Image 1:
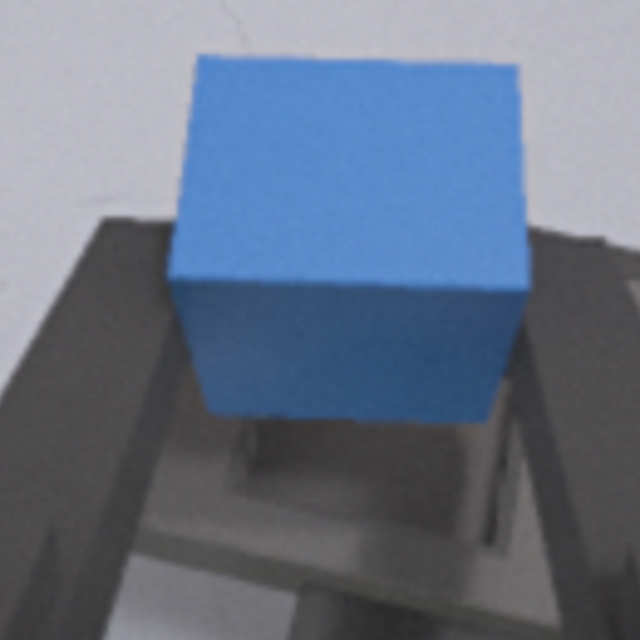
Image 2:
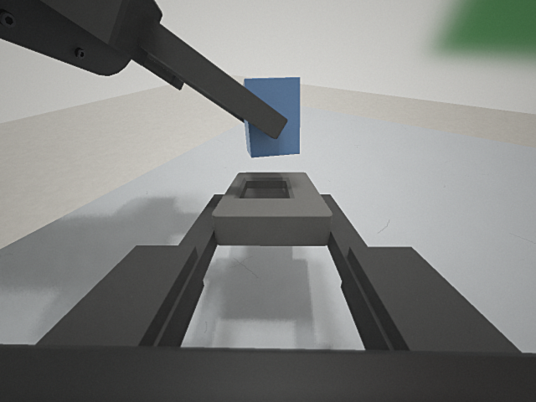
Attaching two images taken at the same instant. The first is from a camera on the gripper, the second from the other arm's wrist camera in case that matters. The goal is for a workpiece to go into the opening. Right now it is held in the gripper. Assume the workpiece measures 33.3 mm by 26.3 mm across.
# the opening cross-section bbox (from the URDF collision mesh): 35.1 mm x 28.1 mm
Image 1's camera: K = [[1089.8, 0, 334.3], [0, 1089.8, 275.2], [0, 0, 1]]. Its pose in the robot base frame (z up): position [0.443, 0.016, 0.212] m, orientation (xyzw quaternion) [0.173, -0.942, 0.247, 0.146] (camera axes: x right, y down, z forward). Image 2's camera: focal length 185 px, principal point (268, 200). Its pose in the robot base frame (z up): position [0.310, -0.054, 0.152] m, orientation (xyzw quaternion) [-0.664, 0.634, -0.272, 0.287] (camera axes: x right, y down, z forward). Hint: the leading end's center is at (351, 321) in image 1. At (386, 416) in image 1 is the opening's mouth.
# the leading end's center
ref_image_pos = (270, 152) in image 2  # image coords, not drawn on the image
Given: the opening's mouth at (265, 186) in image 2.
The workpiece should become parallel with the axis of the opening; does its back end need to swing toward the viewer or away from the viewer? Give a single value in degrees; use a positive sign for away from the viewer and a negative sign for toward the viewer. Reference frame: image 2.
-2
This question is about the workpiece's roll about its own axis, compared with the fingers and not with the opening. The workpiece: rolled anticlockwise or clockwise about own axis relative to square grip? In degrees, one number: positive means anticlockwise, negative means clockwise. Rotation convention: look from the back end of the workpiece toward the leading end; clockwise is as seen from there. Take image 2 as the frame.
0
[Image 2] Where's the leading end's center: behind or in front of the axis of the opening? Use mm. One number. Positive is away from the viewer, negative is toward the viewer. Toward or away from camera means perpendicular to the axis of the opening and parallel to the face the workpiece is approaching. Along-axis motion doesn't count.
6
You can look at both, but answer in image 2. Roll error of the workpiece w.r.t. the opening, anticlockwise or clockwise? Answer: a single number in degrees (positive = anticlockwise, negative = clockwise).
11
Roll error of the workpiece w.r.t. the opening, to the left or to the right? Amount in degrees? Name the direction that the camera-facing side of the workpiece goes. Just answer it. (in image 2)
right, 11°
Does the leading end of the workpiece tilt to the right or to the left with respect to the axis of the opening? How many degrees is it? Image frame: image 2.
right, 3°
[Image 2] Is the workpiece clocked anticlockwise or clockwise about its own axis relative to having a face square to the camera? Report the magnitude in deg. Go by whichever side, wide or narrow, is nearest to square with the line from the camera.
anticlockwise, 10°
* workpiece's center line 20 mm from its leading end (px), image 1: (352, 242)
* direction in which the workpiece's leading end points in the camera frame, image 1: [0.01, 0.47, 0.88]
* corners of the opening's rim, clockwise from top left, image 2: (246, 178), (286, 178), (290, 196), (238, 196)
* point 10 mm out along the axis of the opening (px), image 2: (265, 170)
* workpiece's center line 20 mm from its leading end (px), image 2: (268, 116)
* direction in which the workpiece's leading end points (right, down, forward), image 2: [0.06, 0.93, 0.37]
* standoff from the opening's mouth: 20 mm
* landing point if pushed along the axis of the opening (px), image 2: (270, 182)
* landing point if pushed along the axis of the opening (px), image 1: (345, 387)
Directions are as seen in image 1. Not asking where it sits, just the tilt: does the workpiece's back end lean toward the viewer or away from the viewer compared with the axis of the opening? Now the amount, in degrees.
toward, 3°
